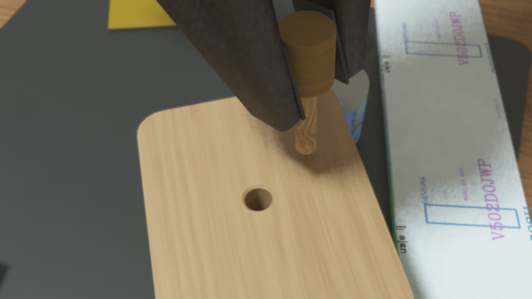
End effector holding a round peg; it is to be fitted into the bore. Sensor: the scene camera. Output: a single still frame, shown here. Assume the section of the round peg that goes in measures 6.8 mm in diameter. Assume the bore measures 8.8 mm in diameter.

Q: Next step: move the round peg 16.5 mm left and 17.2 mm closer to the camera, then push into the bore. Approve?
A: No. Tilt the round peg's tail end 2.7° closer to the camera, pivoting on its tip. Then make that move, and push it straight in.
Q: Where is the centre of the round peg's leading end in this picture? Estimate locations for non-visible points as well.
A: (305, 146)
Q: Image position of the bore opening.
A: (258, 198)
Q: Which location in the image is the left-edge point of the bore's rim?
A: (244, 198)
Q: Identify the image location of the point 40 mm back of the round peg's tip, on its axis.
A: (305, 53)
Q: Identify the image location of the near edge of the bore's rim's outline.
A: (258, 209)
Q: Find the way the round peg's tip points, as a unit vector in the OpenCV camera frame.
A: [0.04, 0.67, 0.74]
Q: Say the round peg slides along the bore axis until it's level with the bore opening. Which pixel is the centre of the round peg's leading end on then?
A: (306, 152)
